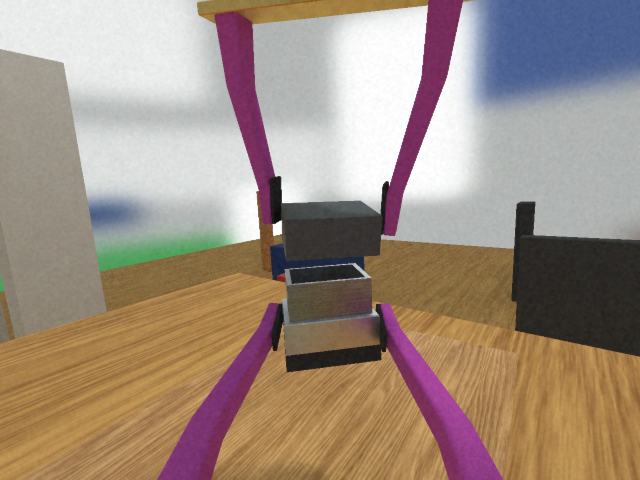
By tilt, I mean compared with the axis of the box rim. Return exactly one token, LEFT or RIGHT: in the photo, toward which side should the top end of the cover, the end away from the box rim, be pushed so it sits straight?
LEFT
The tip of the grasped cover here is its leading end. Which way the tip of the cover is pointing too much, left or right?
It points too much to the left.
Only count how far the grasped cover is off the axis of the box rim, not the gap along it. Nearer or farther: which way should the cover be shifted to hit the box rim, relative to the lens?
Nearer
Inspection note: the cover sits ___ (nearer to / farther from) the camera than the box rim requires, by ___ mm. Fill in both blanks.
Farther from, 3 mm
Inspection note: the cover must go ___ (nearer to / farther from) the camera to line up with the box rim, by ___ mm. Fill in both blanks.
Nearer to, 3 mm
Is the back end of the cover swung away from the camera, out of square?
No
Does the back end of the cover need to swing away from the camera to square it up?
Yes
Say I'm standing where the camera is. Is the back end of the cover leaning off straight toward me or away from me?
Toward
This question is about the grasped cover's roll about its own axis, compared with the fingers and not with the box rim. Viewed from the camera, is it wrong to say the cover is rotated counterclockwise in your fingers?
No
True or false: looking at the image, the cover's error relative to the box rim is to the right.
True
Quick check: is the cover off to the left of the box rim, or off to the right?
It's off to the right.
